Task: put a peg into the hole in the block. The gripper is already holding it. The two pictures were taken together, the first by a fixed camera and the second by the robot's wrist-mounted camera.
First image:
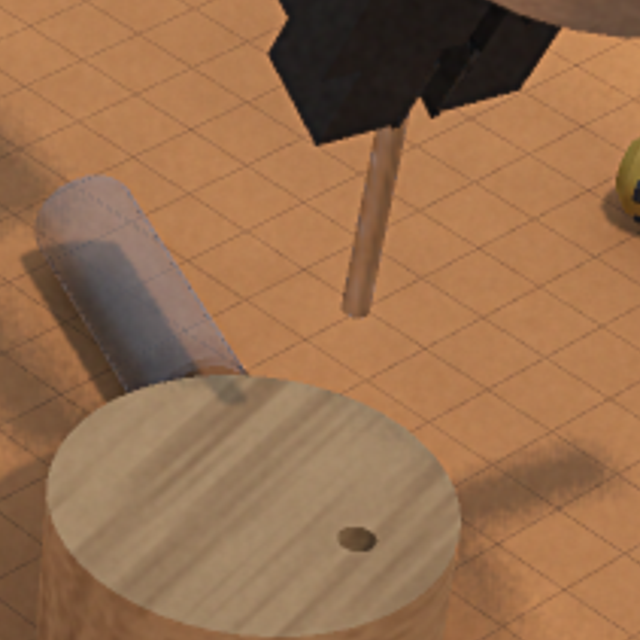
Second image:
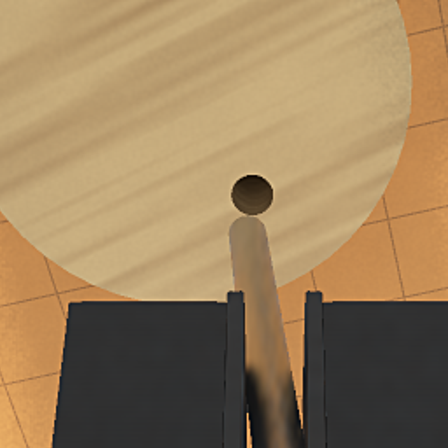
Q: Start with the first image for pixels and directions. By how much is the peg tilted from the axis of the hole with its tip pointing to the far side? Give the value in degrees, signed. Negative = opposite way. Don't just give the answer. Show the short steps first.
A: Tip at (354, 311)
30 mm back along its center line: (388, 140)
If it were straight, that would be at (376, 143)
The difference has a component of 4.8 px to the far side
At about 3.87 px/mm, that's 4.8 / 3.87 = 1.2 mm
Its back end leans asin(1.2 / 30) = 2° that way, so its tip points to the near side
Answer: -2
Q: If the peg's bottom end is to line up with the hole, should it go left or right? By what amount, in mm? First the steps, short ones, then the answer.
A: Tip at (354, 311), hole at (357, 539)
Gap along the axis ≈ 37.5 mm
Pushed straight in, it lands at (329, 509)
Its miss has a component of 31.4 px left
Scale that way ≈ 6.59 px/mm
Offset = 31.4 / 6.59 = 4.8 mm
Answer: 4.8 mm right
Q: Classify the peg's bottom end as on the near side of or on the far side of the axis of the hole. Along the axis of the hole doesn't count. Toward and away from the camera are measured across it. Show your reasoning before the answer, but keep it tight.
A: The first image: tip at (354, 311), hole at (357, 539)
The second image: tip at (247, 232), hole at (252, 195)
Let g be the gap along the axis, d the offset away from the first image's camera, and s the offset to the right in the first image
s ≈ -4.8 mm
In the first image it looks 33.2 mm out along the axis: 0.78 g + 0.63 d = 33.2
In the second image it looks 4.3 mm out along the axis: 0.32 g - 0.79 d + 0.53 s = 4.3
Solving: g = 37.3 mm, d = 6.5 mm
Answer: far side
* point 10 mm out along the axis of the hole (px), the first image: (364, 487)
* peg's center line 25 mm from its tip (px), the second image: (259, 318)
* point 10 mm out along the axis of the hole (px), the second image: (251, 218)
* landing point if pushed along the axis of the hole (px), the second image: (252, 140)
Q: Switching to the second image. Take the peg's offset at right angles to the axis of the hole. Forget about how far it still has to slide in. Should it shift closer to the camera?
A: No
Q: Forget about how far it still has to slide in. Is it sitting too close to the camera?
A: Yes
